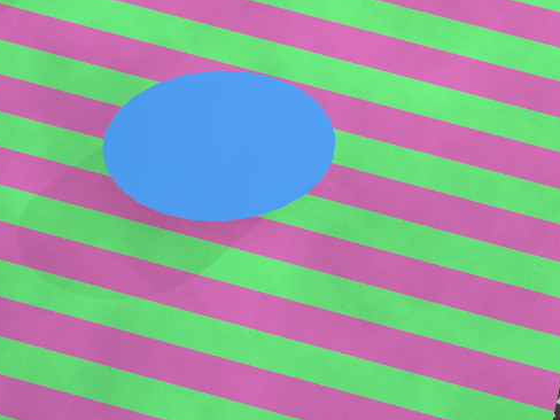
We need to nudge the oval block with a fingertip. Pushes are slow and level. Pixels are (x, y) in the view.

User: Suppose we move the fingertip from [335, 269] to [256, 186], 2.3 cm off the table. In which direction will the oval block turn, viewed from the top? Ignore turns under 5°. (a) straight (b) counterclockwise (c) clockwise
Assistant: a
